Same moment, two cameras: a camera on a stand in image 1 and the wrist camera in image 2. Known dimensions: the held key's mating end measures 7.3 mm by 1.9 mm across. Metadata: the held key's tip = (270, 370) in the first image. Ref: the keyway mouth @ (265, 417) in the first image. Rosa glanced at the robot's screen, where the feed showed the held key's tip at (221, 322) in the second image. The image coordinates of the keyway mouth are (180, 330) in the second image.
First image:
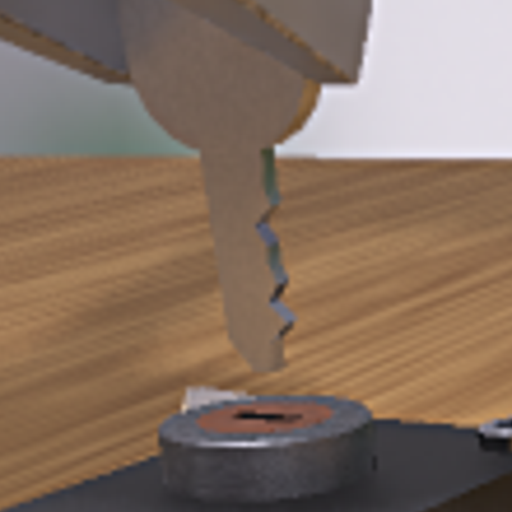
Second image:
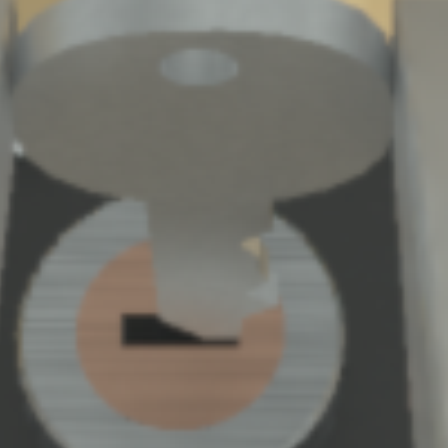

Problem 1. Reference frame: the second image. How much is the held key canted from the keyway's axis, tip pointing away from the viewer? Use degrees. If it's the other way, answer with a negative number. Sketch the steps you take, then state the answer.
Tip at (221, 322)
30 mm back along its center line: (203, 98)
If it were straight, that would be at (212, 68)
The difference has a component of 29.2 px toward the viewer
At about 16.44 px/mm, that's 29.2 / 16.44 = 1.8 mm
Its top leans asin(1.8 / 30) = 3° that way, so its tip points away from the viewer
Answer: 3
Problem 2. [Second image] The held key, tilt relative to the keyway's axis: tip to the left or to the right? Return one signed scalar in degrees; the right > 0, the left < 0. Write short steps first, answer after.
Tip at (221, 322)
30 mm back along its center line: (203, 98)
If it were straight, that would be at (212, 68)
The difference has a component of 10.3 px to the left
At about 18.78 px/mm, that's 10.3 / 18.78 = 0.5 mm
Its top leans asin(0.5 / 30) = 1° that way, so its tip points to the right
Answer: 1
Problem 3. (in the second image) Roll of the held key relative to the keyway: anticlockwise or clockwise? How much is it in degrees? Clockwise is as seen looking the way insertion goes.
anticlockwise, 1°
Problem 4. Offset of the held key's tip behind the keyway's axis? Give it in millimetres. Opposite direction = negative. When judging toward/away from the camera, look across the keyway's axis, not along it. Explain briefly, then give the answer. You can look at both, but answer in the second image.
The second image: tip at (221, 322), keyway at (180, 330)
The first image: tip at (270, 370), keyway at (265, 417)
Let g be the gap along the axis, d the offset away from the second image's camera, and s the offset to the right in the second image
s ≈ 2.6 mm
In the second image it looks 0.3 mm out along the axis: 0.44 g + 0.9 d - 0.01 s = 0.3
In the first image it looks 4.4 mm out along the axis: 0.98 g + 0.17 d - 0.12 s = 4.4
Solving: g = 5.2 mm, d = -2.2 mm
Answer: -2.2
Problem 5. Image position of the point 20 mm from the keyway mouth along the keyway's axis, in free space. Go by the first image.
(244, 205)
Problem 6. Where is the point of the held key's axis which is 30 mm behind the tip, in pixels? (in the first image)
(220, 38)
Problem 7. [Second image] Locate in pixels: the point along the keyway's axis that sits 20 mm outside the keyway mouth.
(171, 174)
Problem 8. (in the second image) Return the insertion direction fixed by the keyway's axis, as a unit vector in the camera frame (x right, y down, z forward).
[0.01, 0.65, 0.76]
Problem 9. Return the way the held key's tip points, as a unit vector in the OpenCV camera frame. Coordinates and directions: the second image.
[0.02, 0.61, 0.79]
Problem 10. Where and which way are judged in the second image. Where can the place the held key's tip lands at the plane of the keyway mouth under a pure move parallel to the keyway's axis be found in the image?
(222, 359)
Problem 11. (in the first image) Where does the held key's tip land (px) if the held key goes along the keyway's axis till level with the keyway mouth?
(275, 423)
